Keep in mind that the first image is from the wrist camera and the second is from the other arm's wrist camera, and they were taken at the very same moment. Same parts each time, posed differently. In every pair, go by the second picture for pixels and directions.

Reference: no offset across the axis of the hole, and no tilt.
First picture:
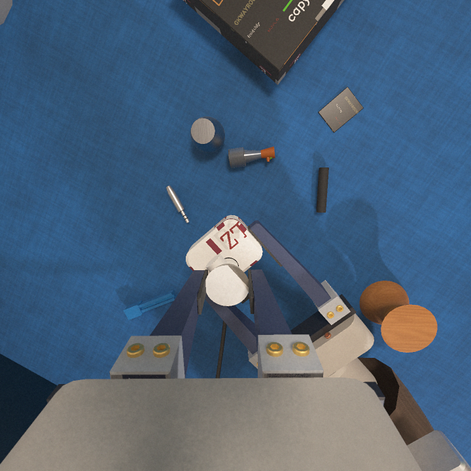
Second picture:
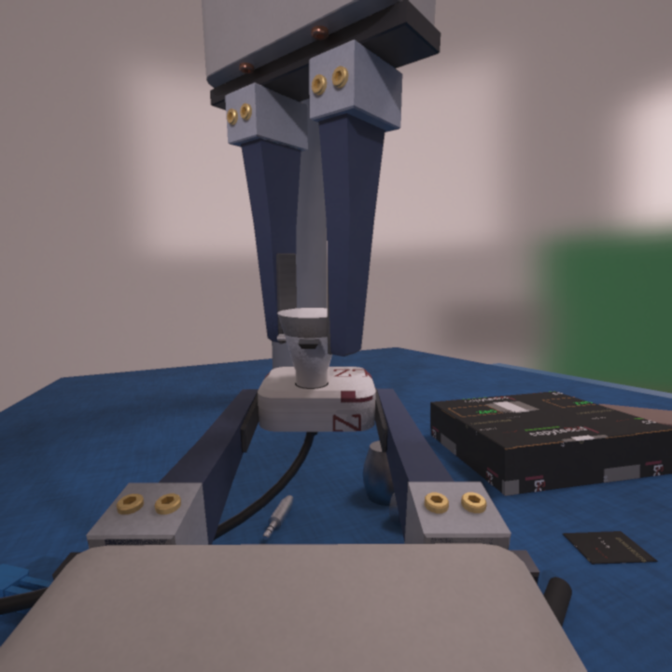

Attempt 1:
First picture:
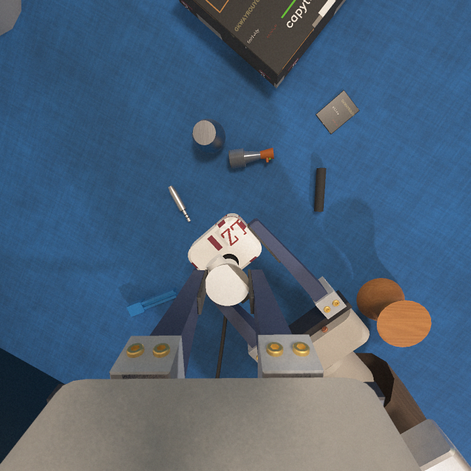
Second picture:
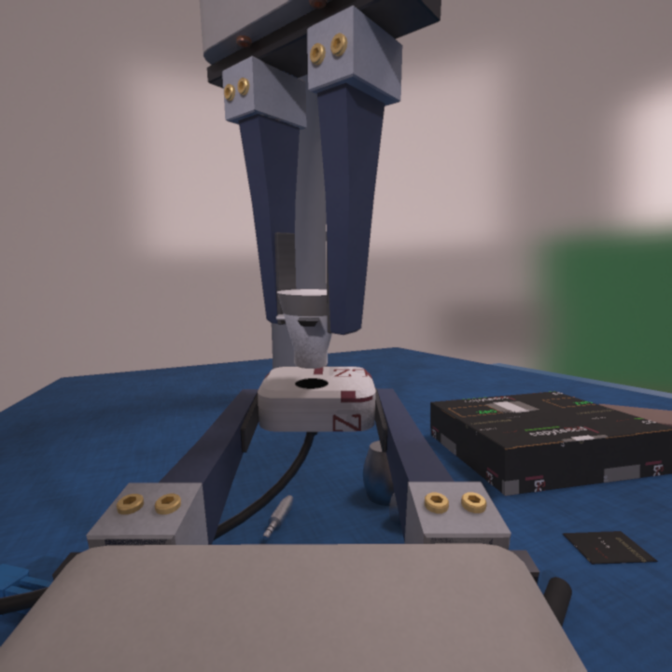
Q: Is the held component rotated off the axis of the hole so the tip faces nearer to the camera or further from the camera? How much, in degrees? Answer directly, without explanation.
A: 0.6° nearer
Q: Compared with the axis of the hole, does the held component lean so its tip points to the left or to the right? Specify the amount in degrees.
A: 0.5° left
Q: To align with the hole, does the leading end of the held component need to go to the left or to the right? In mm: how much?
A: 0.2 mm right
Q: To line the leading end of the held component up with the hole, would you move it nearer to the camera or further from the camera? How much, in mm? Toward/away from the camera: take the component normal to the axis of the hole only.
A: 0.2 mm further
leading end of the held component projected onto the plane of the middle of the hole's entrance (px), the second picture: [311, 383]

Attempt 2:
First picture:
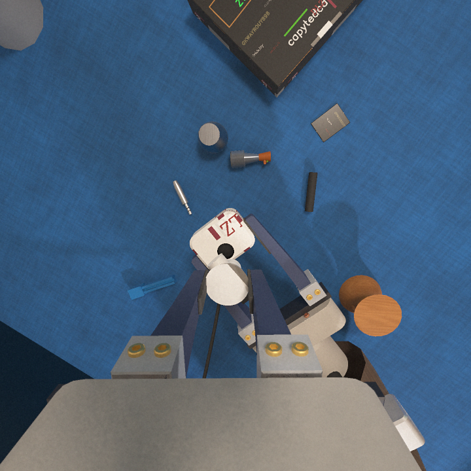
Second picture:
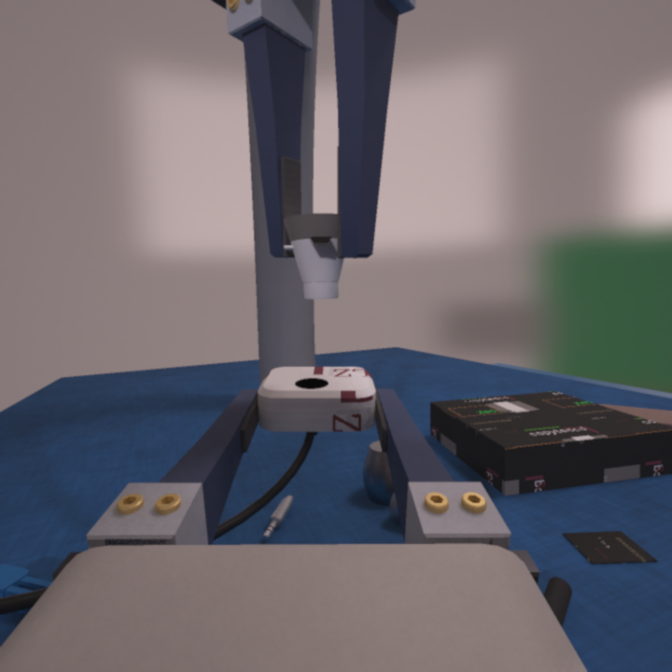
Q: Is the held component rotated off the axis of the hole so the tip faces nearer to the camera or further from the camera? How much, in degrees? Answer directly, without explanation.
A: 4.7° nearer
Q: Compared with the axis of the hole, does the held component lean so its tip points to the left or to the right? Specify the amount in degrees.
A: 1.6° right
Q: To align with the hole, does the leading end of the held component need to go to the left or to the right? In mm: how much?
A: 4.2 mm left
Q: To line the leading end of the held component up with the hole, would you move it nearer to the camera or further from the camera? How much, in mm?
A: 3.5 mm further
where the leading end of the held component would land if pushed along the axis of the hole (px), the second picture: [322, 386]

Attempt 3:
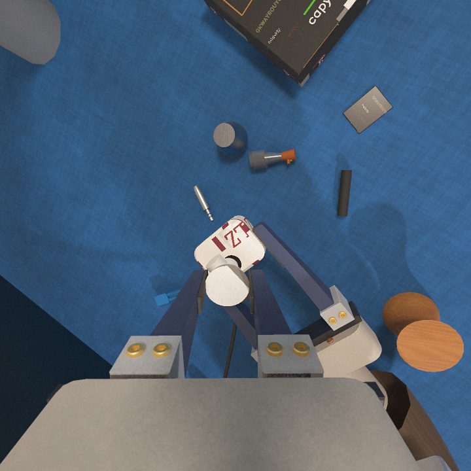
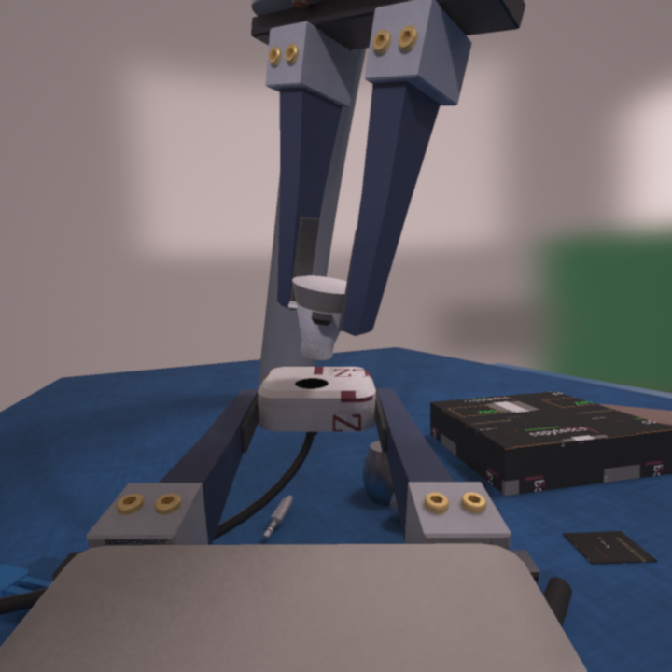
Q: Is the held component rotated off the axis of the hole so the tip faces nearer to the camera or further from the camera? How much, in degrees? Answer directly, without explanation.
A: 8.8° further
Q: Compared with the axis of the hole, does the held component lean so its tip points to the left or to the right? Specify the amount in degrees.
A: 7.8° left
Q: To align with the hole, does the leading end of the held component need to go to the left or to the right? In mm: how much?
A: 2.1 mm left
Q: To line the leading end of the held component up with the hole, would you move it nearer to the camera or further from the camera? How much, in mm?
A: 2.0 mm nearer
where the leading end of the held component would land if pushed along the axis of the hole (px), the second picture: [316, 381]

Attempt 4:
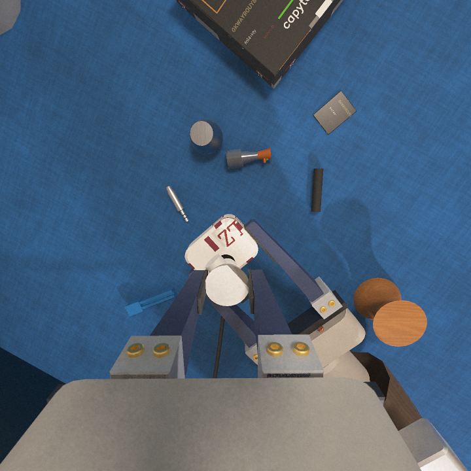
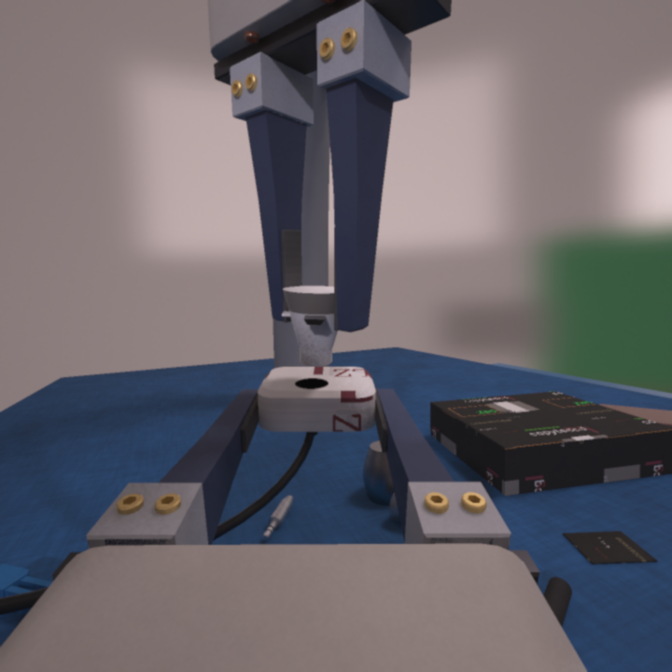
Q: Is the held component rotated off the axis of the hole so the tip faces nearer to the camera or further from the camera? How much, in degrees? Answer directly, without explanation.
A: 1.1° further
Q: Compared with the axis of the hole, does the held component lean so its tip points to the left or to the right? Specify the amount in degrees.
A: 1.1° left
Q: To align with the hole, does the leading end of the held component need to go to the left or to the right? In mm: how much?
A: 1.7 mm left
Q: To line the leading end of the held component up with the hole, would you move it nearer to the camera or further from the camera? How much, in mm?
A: 0.3 mm further
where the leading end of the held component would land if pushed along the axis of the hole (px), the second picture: [316, 383]
